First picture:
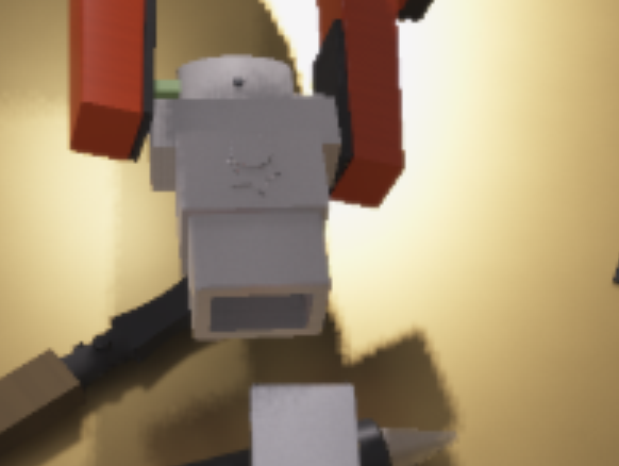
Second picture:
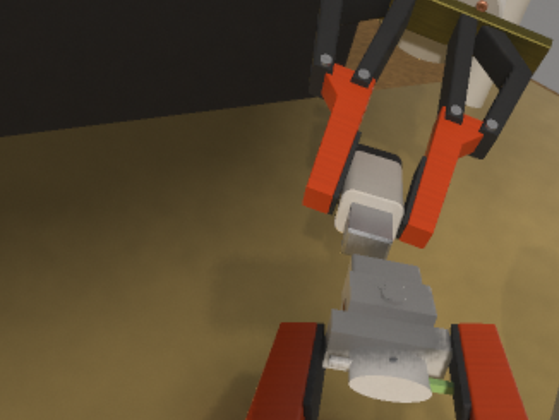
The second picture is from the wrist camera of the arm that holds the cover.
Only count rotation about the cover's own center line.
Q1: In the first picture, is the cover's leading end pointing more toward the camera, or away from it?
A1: toward
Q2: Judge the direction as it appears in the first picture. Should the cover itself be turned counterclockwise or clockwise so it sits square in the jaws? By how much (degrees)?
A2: 14 degrees clockwise
